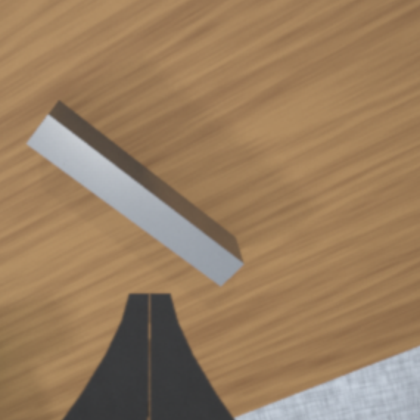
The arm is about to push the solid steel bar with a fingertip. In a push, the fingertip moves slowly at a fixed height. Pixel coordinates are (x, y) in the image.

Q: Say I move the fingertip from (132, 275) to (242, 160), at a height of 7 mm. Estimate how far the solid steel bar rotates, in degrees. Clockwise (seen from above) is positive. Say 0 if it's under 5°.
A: -49
